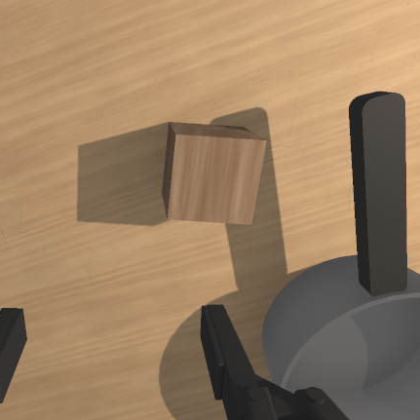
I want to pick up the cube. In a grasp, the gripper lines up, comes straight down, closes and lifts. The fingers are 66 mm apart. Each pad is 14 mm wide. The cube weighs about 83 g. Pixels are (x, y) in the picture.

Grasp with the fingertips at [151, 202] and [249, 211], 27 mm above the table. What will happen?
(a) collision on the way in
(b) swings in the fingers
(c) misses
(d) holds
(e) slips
d
